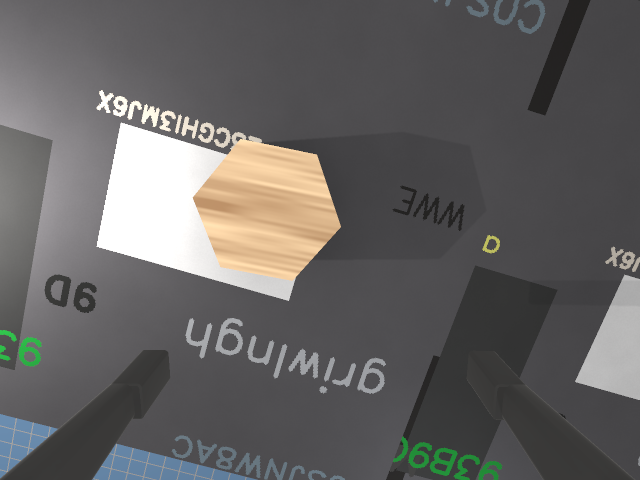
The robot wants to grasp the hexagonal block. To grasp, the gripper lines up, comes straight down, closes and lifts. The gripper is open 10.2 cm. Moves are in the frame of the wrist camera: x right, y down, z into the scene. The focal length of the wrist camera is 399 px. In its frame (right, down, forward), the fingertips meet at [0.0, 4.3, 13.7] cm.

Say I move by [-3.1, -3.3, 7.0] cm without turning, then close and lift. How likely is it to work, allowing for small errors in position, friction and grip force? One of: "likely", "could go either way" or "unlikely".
unlikely
